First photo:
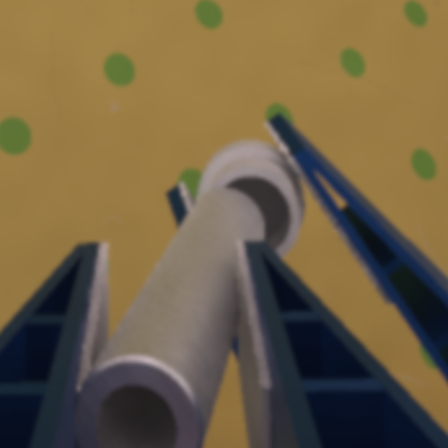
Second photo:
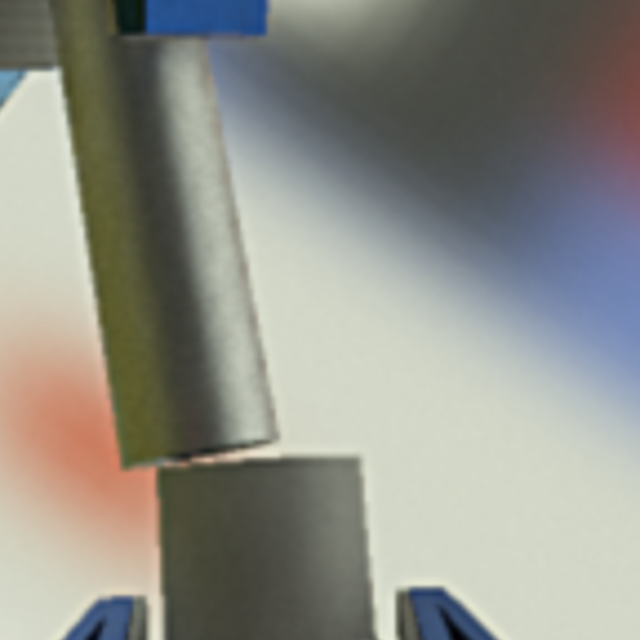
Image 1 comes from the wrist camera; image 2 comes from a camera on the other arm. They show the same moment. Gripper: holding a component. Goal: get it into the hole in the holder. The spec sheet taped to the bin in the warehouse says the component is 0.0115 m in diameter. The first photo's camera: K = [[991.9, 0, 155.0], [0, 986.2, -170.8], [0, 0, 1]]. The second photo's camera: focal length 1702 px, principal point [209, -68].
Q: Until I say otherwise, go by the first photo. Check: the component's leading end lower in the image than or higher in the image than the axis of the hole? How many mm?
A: lower, 1.5 mm

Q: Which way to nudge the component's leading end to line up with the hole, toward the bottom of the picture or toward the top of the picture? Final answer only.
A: up

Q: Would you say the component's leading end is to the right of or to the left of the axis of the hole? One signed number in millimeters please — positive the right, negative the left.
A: -3.9

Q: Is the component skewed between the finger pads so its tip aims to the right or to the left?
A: right

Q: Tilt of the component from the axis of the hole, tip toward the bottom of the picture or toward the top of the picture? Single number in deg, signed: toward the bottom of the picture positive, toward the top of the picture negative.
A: -4

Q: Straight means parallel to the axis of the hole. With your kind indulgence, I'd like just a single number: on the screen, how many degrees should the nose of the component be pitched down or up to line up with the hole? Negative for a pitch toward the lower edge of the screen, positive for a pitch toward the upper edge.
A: -4°

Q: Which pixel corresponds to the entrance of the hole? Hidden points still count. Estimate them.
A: [251, 216]

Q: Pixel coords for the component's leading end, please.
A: [225, 228]

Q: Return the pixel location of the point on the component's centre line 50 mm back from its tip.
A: [167, 358]

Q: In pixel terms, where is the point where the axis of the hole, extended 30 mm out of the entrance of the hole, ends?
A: [253, 262]

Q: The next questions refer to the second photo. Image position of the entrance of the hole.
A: [258, 462]

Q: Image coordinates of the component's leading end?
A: [200, 454]

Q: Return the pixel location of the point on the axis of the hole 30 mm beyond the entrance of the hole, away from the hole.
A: [231, 53]

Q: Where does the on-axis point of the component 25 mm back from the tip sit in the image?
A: [143, 117]

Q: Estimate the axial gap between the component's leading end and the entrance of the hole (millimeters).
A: 0.8 mm

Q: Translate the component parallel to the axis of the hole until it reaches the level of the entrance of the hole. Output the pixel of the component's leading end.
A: [201, 467]

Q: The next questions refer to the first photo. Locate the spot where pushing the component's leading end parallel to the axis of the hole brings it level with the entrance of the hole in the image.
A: [225, 226]
